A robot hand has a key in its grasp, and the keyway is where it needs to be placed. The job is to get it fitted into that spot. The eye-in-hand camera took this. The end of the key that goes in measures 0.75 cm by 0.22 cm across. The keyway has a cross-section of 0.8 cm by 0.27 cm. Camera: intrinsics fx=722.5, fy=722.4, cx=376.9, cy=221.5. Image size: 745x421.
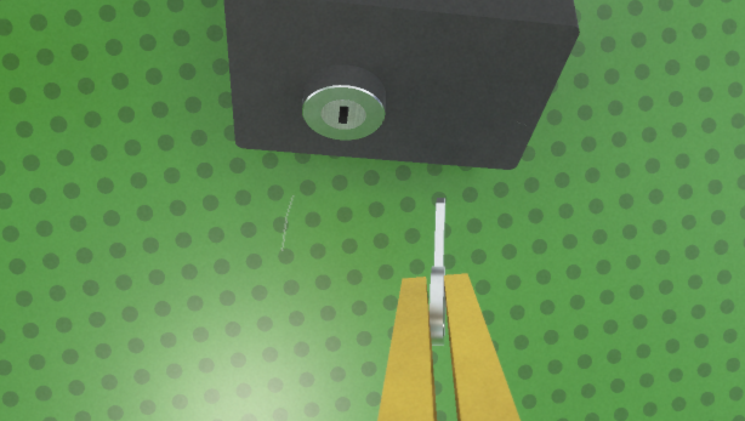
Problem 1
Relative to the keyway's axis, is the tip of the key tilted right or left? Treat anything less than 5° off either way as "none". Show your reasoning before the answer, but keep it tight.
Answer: Tip at (441, 199)
30 mm back along its center line: (438, 303)
If it were straight, that would be at (445, 297)
The difference has a component of 5.8 px left
At about 3.9 px/mm, that's 5.8 / 3.9 = 1.5 mm
Its tail end leans asin(1.5 / 30) = 3° that way, so its tip points right
So: none
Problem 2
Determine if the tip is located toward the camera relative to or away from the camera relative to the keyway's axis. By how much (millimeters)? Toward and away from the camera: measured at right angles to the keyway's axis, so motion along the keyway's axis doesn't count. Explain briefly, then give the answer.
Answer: Tip at (441, 199), keyway at (343, 114)
Gap along the axis ≈ 30.5 mm
Pushed straight in, it lands at (437, 114)
Its miss has a component of 0.3 px toward the camera
Scale that way ≈ 2.2 px/mm
Offset = 0.3 / 2.2 = 0.1 mm
So: toward, 0.1 mm
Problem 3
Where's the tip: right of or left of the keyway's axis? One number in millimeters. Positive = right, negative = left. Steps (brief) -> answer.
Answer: Tip at (441, 199), keyway at (343, 114)
Gap along the axis ≈ 30.5 mm
Pushed straight in, it lands at (437, 114)
Its miss has a component of 93.9 px right
Scale that way ≈ 3.34 px/mm
Offset = 93.9 / 3.34 = 28.1 mm
So: 28.1
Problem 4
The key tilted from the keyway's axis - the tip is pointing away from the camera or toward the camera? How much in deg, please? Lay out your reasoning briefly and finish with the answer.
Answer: Tip at (441, 199)
30 mm back along its center line: (438, 303)
If it were straight, that would be at (445, 297)
The difference has a component of 7.5 px away from the camera
At about 1.73 px/mm, that's 7.5 / 1.73 = 4.3 mm
Its tail end leans asin(4.3 / 30) = 8° that way, so its tip points toward the camera
So: toward, 8°
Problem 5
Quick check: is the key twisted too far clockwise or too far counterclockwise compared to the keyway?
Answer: counterclockwise
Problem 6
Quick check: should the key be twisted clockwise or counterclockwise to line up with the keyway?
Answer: clockwise
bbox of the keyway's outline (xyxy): [338, 105, 349, 123]
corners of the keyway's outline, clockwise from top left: (340, 105), (349, 106), (346, 123), (338, 123)
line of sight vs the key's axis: 64°
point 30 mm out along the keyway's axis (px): (339, 197)
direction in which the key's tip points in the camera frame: [0.06, -0.91, 0.40]
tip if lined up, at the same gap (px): (339, 199)
